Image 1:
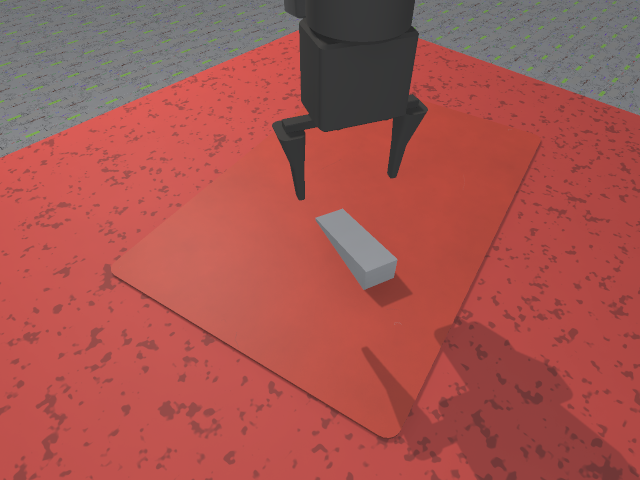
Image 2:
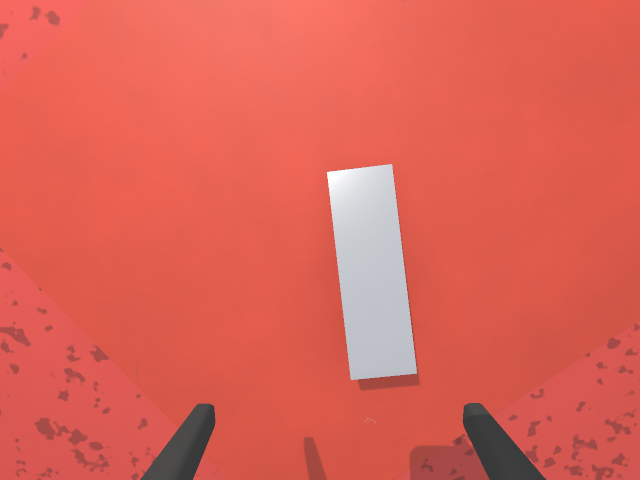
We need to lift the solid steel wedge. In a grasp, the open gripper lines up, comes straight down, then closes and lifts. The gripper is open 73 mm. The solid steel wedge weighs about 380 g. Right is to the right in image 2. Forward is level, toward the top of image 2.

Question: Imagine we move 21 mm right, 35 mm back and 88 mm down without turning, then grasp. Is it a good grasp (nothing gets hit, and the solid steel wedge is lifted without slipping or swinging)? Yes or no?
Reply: No

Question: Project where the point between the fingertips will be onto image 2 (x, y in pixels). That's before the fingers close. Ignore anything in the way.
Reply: (373, 368)
